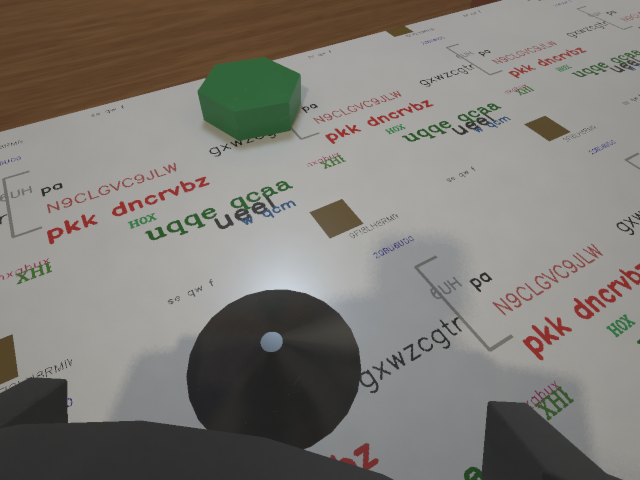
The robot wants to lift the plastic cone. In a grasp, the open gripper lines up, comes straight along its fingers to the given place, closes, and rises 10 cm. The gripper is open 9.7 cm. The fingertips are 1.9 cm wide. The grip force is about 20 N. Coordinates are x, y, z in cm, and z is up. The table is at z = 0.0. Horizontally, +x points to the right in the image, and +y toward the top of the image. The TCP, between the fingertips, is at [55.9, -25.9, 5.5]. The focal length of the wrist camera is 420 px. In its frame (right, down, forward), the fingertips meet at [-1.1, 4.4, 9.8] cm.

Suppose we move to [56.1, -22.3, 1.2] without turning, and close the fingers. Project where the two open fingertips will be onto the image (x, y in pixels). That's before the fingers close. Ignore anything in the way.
[164, 355] and [430, 368]

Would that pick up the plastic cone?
No

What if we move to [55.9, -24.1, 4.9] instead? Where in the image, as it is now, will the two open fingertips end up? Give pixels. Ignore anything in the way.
[101, 356] and [461, 374]

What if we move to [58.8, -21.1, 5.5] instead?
[224, 256] and [541, 271]

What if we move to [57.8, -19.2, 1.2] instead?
[221, 284] and [456, 295]

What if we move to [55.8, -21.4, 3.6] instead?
[140, 298] and [430, 312]

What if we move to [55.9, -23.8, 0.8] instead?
[149, 397] and [426, 412]

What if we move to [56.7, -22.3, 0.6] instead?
[184, 360] and [442, 373]
